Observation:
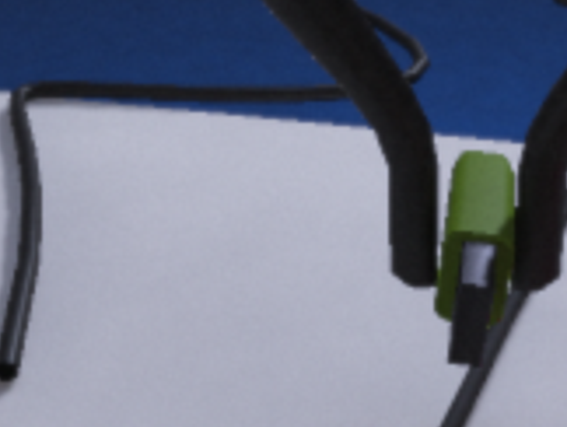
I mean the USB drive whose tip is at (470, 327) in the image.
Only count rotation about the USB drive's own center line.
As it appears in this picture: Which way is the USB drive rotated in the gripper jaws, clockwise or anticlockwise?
Clockwise
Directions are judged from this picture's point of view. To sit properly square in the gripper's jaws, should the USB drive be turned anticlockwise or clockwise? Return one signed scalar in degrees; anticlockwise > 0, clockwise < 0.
7
